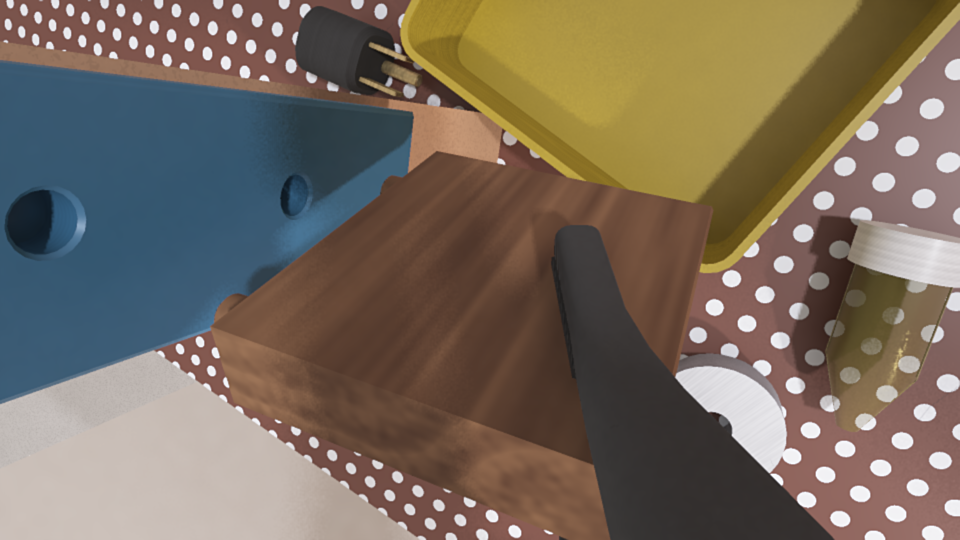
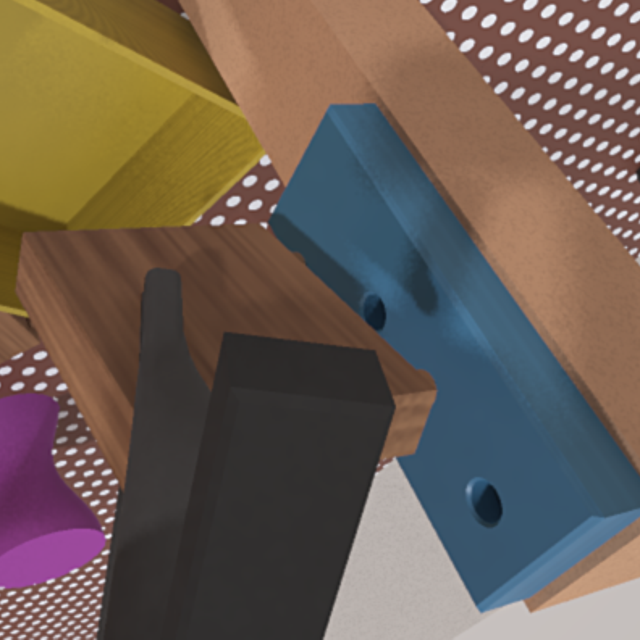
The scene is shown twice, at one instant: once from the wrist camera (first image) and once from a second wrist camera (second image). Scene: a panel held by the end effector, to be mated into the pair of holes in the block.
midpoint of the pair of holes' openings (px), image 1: (200, 206)
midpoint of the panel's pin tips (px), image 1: (321, 242)
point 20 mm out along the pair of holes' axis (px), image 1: (315, 235)
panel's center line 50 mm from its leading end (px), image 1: (626, 327)
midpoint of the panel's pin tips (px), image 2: (356, 322)
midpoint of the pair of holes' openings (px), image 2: (424, 400)
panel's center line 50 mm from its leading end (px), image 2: (109, 346)
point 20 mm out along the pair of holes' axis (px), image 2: (335, 416)
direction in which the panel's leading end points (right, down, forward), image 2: [0.90, -0.02, 0.43]
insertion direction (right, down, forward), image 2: [0.90, -0.05, 0.43]
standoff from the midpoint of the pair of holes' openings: 9.6 mm
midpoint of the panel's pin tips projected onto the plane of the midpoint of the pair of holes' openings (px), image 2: (397, 316)
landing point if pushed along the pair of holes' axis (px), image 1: (274, 231)
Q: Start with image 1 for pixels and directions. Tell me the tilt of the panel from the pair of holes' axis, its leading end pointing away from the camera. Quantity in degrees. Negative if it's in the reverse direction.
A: -1
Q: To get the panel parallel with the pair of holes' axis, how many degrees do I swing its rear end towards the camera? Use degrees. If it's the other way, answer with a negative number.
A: 1
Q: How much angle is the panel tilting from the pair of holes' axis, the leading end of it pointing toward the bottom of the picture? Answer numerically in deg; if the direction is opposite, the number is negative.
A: -1
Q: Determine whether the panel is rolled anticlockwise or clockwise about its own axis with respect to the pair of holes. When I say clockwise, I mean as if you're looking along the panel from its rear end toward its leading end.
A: anticlockwise
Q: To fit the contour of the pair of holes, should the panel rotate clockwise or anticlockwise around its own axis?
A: clockwise
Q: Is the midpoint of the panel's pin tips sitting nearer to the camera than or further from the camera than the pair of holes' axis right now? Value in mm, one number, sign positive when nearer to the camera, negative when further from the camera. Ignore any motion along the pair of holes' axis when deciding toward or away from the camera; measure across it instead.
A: -16.3
